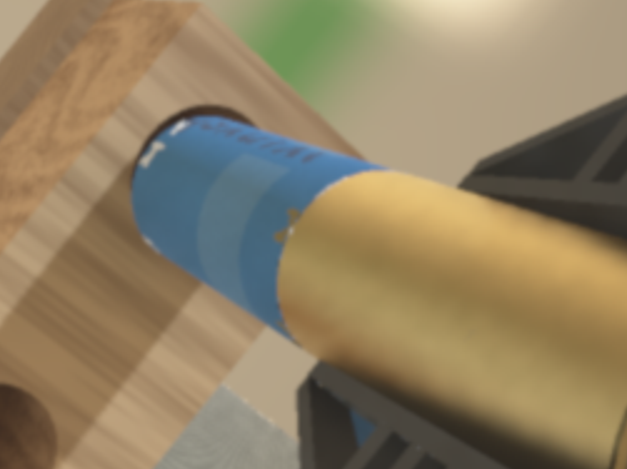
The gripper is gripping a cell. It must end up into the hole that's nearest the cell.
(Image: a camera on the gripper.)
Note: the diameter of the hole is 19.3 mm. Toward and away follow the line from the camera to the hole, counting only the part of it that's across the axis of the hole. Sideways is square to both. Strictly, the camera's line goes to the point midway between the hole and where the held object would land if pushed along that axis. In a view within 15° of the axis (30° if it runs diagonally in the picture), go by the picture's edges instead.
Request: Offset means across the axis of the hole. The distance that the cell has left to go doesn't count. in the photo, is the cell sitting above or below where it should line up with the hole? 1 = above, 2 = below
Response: 2
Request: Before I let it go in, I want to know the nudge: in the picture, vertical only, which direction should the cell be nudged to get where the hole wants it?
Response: Up
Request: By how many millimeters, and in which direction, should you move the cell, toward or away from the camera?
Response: 1 mm away from the camera
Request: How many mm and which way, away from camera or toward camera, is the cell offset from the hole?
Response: 1 mm toward the camera.
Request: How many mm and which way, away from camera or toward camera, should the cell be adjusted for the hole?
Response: 1 mm away from the camera.
